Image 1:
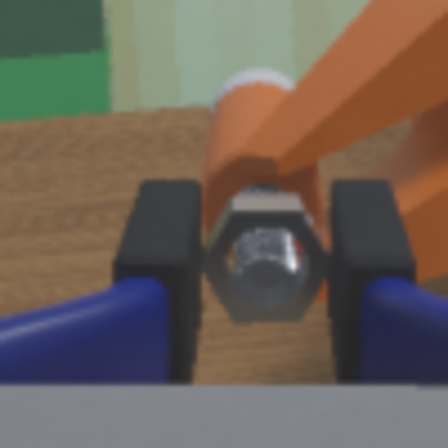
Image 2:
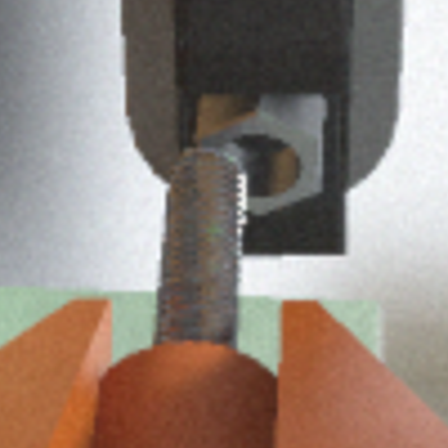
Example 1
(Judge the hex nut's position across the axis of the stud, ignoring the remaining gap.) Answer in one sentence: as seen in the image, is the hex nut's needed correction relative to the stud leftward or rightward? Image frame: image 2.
Its needed correction is leftward.
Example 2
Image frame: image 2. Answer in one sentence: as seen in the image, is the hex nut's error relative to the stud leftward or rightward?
Its error is rightward.
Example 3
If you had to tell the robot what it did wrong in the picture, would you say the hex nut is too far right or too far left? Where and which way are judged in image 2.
I'd say it's too far right.
